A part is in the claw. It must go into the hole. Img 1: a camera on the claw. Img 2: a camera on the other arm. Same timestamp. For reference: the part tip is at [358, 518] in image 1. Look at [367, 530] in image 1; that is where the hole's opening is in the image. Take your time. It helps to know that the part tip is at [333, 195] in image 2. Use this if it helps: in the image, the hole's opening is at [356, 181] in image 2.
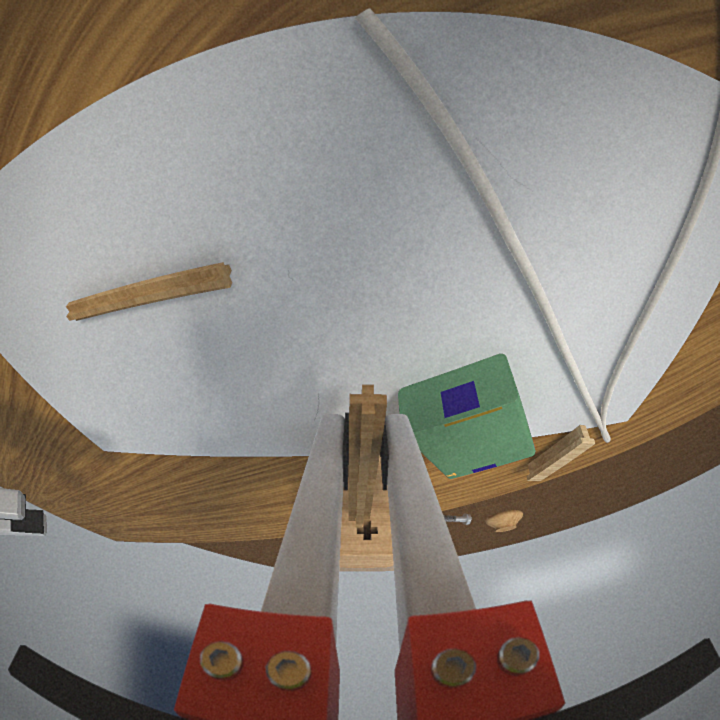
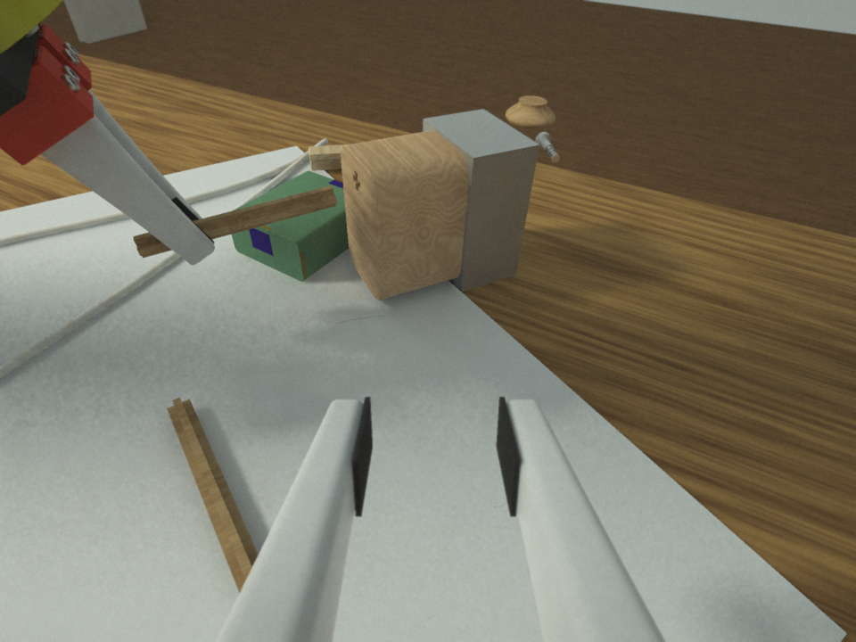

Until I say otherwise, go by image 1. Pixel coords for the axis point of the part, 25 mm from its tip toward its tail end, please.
[360, 494]
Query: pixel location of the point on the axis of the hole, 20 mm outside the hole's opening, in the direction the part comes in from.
[368, 518]
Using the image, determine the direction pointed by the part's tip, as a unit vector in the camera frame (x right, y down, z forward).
[-0.03, 0.71, 0.71]
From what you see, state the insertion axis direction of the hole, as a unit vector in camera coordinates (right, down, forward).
[0.00, 0.65, 0.76]
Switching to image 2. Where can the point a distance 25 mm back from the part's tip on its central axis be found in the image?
[275, 211]
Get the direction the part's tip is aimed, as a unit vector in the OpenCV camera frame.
[0.90, -0.32, 0.28]
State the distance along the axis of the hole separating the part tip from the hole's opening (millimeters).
12
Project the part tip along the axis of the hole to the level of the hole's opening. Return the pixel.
[359, 190]
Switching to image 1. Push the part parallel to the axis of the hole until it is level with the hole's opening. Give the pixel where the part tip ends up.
[359, 525]
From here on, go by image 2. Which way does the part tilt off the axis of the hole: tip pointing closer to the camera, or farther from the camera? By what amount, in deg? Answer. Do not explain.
4 deg closer
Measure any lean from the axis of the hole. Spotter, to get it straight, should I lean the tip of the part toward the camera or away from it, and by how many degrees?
Away from the camera, 4°
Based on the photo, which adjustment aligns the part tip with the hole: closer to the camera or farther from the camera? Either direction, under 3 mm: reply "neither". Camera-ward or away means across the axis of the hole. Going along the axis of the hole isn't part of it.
neither
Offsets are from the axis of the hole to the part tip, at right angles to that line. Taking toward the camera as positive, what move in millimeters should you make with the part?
-2 mm
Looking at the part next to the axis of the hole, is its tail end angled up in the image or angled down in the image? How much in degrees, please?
3 deg down
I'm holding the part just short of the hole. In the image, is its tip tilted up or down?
Up
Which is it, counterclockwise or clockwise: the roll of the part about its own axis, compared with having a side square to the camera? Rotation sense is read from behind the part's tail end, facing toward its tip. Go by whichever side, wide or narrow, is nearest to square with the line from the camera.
clockwise
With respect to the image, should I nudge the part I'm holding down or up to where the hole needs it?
up
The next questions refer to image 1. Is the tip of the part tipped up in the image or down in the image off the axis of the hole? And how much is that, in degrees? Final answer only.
4 deg down
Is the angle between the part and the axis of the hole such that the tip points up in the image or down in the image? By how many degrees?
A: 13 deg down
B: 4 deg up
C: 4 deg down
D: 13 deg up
C
